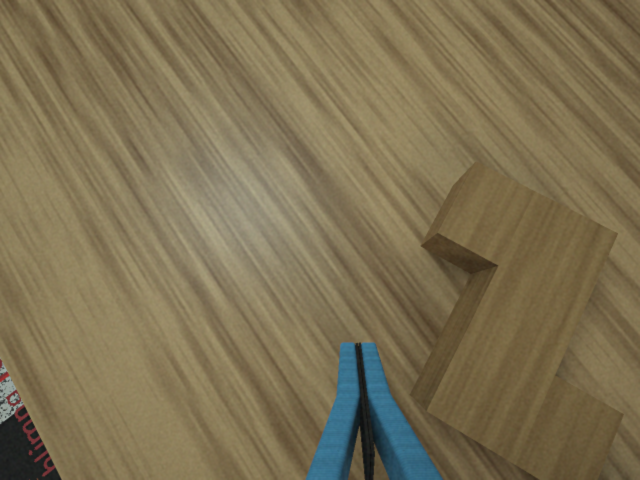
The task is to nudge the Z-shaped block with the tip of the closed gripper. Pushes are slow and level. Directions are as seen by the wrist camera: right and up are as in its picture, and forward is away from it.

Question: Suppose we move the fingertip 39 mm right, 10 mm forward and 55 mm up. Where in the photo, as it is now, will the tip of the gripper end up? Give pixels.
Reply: (454, 210)

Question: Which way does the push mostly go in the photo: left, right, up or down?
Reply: up

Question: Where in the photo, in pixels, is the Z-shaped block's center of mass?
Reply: (507, 318)

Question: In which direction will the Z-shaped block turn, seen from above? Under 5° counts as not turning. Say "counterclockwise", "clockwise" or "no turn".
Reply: clockwise

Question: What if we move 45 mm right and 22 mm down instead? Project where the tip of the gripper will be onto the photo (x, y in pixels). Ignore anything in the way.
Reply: (480, 420)
